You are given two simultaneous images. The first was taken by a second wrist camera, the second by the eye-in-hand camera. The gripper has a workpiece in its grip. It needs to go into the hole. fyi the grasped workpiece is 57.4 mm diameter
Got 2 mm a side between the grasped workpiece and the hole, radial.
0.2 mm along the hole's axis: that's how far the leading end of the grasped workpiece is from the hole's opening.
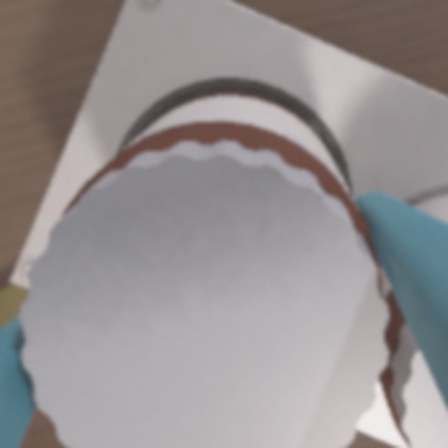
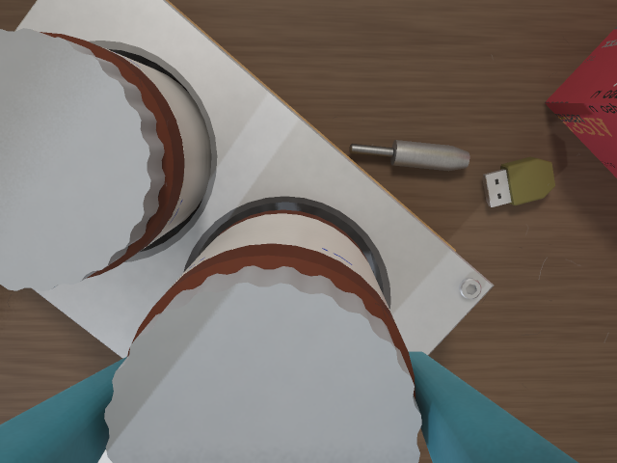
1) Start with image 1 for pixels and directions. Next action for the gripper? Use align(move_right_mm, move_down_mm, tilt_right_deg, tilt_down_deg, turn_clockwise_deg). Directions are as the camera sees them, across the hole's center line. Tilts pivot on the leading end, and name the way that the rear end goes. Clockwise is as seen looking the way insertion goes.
align(-0.4, -0.1, 0, 0, 0)

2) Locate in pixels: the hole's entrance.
(229, 199)

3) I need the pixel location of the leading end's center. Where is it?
(231, 199)

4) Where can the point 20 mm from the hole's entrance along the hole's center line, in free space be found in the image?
(225, 220)

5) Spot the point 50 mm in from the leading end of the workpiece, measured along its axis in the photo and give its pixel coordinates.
(218, 264)

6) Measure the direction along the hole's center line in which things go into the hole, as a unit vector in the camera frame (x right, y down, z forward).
[0.02, -0.11, 0.99]

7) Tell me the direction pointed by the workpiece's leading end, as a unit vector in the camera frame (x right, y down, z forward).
[0.02, -0.11, 0.99]

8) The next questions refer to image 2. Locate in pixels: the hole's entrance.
(285, 301)

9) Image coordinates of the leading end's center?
(284, 300)

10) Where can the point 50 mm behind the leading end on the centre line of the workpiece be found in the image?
(274, 365)

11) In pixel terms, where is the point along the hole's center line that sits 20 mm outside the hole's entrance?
(282, 322)

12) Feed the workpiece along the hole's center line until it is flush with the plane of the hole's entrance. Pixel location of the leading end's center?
(284, 300)

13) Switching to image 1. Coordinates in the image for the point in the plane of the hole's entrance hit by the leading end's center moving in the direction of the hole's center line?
(231, 199)
